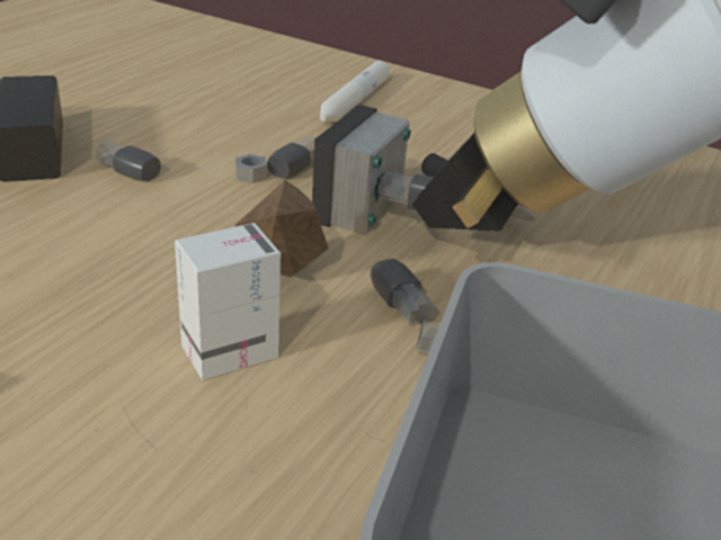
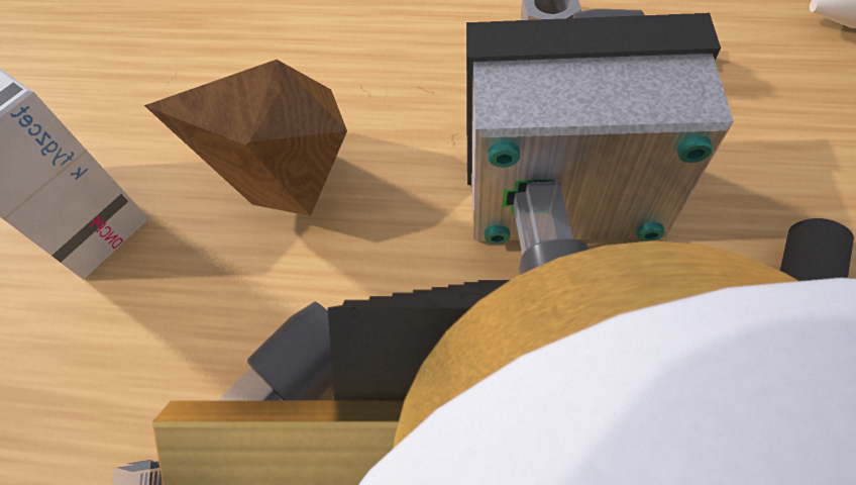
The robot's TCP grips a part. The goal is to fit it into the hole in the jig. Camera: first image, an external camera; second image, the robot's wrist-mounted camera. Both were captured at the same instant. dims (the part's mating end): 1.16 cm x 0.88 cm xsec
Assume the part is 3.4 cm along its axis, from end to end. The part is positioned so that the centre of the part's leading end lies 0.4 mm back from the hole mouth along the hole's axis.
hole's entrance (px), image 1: (379, 187)
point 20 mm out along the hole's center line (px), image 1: (418, 198)

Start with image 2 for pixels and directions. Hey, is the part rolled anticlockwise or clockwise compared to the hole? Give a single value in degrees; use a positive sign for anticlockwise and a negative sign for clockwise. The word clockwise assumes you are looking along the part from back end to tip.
-1
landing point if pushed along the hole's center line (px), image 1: (380, 184)
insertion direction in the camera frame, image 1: [-0.91, -0.29, 0.31]
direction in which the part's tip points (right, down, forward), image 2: [-0.08, -0.87, 0.49]

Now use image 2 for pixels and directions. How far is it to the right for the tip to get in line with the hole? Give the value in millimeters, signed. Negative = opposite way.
-1.5

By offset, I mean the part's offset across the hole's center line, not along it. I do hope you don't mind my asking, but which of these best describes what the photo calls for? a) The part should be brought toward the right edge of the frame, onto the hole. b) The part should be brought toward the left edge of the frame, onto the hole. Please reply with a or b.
b
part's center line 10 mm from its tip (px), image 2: (548, 236)
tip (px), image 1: (381, 184)
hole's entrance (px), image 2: (532, 197)

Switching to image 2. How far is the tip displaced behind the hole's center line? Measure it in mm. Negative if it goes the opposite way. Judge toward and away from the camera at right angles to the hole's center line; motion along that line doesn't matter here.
-0.9

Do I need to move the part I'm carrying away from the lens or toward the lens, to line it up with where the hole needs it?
I need to move it away from the lens.
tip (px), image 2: (539, 196)
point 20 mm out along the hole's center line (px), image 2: (539, 281)
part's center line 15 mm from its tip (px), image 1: (411, 191)
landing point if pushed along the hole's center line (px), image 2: (539, 194)

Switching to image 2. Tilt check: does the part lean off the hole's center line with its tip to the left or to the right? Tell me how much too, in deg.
left, 5 degrees

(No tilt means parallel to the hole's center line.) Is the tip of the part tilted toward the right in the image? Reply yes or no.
no
